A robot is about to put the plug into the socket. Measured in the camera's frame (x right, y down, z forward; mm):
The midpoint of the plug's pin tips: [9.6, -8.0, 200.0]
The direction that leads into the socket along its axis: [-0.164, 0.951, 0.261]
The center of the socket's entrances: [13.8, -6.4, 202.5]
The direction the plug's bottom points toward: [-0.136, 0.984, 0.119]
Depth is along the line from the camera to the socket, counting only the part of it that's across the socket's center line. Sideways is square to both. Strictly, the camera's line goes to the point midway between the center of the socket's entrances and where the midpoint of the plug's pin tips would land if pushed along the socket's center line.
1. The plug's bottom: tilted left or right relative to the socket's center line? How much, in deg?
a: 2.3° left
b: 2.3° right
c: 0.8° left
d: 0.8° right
b
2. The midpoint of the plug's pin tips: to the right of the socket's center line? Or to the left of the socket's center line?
Left
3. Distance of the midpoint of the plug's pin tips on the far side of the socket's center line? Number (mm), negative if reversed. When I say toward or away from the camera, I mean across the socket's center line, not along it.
-2.4
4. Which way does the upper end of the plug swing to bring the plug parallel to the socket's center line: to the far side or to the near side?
Near side
